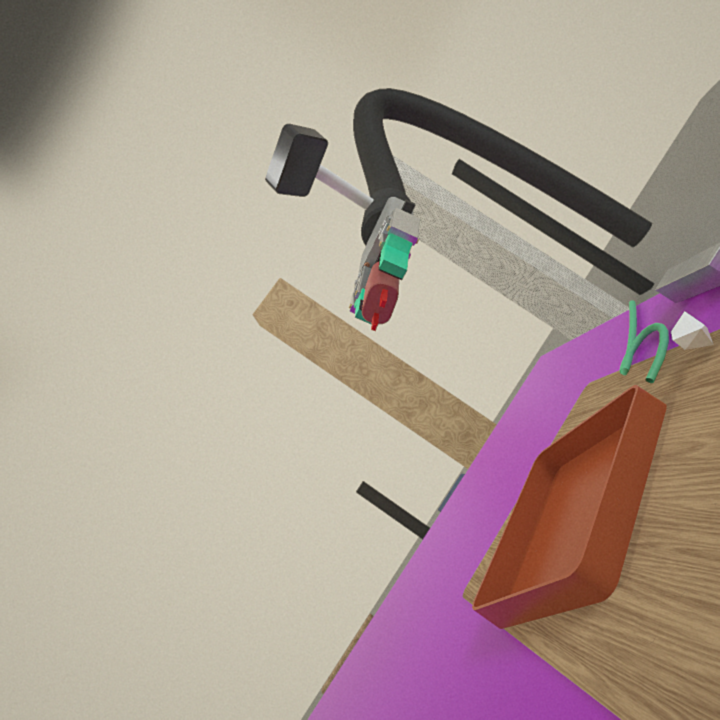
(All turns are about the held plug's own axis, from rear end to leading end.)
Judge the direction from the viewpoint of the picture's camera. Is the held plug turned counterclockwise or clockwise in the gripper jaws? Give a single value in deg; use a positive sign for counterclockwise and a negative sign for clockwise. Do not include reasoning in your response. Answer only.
7
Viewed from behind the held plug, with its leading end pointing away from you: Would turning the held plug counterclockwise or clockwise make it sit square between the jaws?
Counterclockwise
